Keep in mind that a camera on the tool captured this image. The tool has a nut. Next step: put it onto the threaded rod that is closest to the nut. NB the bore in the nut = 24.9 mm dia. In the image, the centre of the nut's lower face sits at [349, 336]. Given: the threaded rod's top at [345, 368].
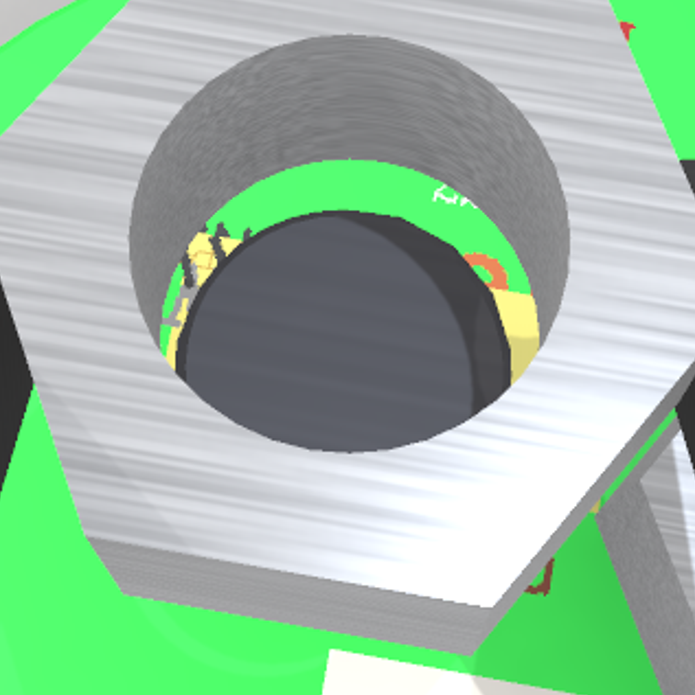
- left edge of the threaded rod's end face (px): [185, 366]
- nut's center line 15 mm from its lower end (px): [349, 266]
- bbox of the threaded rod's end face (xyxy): [186, 216, 503, 527]
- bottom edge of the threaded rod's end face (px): [345, 527]
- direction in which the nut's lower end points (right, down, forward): [0.00, 0.30, 0.95]

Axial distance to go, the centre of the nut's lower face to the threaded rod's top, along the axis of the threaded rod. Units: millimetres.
Hard to tell from nearly end-on: probably 0 to 14 mm. A look from the side would settle it.
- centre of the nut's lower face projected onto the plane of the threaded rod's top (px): [344, 356]
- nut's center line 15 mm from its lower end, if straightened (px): [366, 279]

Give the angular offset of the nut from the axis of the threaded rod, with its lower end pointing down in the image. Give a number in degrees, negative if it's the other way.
3.0

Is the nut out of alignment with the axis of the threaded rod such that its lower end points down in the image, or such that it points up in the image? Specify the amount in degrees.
3.0° down

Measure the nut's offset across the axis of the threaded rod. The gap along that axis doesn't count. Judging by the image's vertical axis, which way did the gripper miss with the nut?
Up

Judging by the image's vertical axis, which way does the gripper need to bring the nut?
Down

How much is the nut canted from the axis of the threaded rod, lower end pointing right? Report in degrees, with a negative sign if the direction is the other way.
3.7
